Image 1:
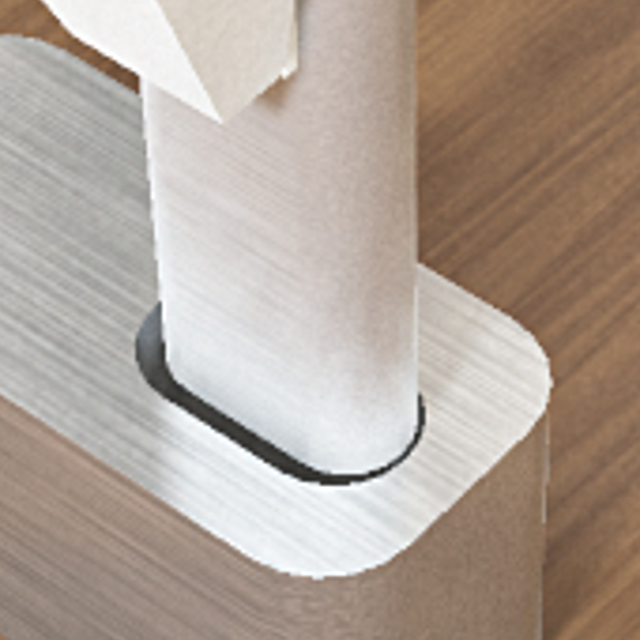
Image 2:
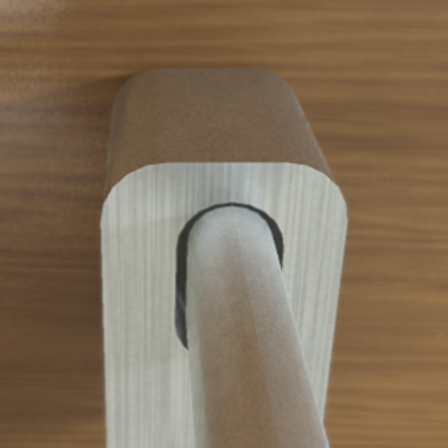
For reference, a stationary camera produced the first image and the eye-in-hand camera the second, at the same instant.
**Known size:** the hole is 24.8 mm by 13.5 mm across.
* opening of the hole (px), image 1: (278, 381)
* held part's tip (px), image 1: (290, 385)
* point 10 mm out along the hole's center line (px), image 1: (274, 289)
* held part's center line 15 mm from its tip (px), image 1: (283, 244)
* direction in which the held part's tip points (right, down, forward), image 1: [0.02, 0.54, 0.84]
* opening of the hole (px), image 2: (228, 286)
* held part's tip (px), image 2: (227, 280)
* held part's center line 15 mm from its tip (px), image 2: (240, 360)
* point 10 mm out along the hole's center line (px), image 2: (236, 337)
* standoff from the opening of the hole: 0.2 mm
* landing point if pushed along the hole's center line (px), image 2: (227, 279)
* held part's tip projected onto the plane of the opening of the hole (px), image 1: (290, 387)
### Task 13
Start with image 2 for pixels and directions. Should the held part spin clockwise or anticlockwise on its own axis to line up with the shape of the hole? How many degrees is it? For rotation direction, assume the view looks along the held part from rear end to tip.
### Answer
0°
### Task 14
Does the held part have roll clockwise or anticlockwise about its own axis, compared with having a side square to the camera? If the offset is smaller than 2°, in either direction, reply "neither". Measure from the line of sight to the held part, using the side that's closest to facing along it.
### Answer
clockwise
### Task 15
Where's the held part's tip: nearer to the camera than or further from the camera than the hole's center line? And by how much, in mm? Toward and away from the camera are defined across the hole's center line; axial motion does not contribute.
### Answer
1.1 mm nearer
